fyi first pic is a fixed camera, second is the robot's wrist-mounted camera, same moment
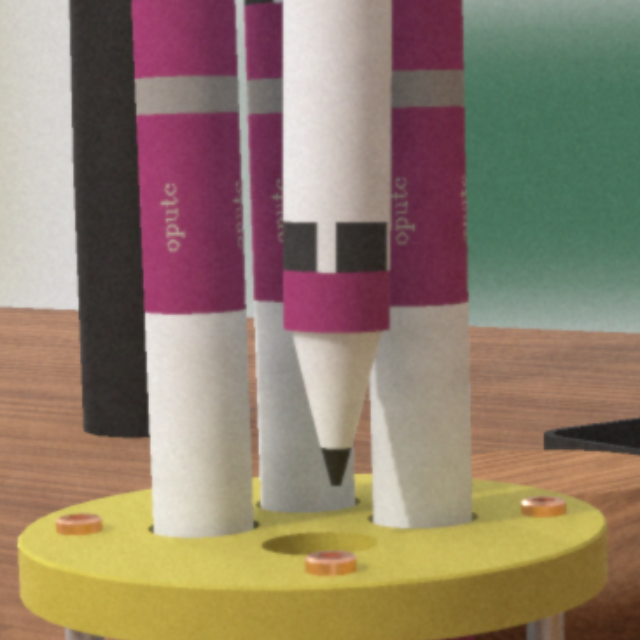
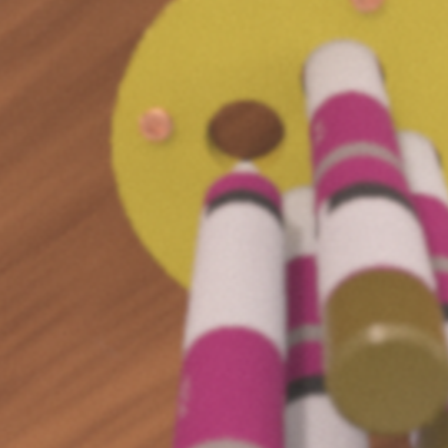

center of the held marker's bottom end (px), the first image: (336,485)
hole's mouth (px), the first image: (320,543)
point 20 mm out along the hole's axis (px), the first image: (315,381)
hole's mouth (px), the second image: (245,137)
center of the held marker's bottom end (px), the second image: (245,162)
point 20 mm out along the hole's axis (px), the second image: (242,176)
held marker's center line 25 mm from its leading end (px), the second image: (242,222)
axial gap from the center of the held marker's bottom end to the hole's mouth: 7 mm
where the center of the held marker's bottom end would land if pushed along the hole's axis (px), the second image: (246,148)
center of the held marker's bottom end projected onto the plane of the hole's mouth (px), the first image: (337,541)
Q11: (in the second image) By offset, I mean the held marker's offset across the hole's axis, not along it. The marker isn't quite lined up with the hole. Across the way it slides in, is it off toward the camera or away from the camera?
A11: away
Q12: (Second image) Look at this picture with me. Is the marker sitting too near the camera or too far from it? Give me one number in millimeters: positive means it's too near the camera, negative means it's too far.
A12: -2 mm
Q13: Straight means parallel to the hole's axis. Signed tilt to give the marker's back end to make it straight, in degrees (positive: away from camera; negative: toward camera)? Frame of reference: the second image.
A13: -2°
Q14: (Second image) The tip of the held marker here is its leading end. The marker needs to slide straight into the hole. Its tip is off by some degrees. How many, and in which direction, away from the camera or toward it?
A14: 2 degrees, toward the camera.
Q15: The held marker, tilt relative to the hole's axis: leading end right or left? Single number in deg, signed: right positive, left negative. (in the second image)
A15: 0
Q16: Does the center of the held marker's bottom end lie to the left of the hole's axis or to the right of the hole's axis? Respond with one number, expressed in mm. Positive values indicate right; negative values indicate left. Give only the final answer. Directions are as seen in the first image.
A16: 2
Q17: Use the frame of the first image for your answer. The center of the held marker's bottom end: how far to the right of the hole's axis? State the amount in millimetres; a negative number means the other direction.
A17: 2
